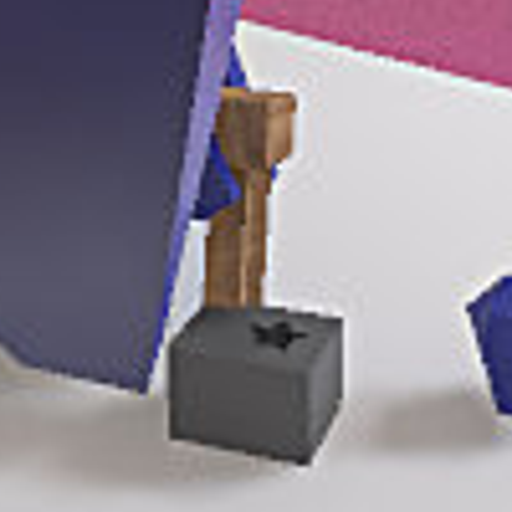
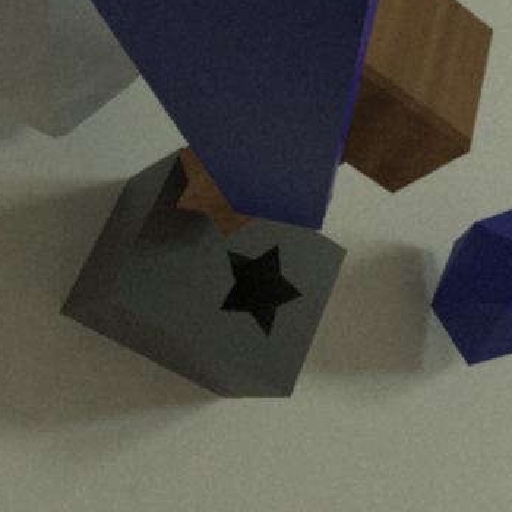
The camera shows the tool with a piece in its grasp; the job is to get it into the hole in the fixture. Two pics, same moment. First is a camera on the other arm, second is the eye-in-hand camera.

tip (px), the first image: (229, 302)
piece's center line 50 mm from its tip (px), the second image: (389, 64)

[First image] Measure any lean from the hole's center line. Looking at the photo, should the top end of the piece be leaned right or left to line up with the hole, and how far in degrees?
Left, 4°

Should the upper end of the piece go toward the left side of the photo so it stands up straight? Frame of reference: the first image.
Yes
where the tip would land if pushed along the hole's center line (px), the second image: (208, 192)
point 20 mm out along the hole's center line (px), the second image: (316, 274)

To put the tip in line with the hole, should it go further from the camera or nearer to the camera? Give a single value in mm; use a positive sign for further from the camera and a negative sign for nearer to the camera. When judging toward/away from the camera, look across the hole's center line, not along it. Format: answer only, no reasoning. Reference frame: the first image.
-16

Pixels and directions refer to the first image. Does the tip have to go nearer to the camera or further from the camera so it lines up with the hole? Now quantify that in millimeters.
nearer, 16 mm
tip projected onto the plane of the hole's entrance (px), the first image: (229, 308)

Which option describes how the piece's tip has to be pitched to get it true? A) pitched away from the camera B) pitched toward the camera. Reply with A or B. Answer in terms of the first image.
A

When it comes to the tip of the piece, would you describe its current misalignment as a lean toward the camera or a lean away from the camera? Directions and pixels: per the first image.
Toward
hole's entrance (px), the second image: (259, 286)
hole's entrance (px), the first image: (275, 335)
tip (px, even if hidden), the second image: (212, 190)
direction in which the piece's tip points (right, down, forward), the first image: [-0.05, 0.98, 0.22]
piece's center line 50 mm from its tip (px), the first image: (240, 122)

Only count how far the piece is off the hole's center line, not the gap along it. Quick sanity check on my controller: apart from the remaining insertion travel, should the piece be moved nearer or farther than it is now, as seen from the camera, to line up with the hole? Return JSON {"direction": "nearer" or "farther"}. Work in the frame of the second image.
{"direction": "farther"}

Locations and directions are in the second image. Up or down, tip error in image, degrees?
Down 8°

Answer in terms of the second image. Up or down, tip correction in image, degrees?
Up 8°
